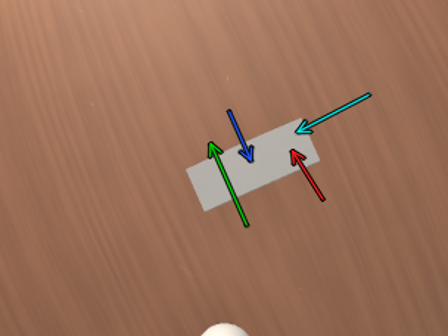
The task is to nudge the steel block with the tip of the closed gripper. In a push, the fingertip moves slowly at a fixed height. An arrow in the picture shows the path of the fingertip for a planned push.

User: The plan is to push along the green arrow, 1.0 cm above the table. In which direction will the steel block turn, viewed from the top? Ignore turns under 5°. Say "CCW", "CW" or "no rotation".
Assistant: CW
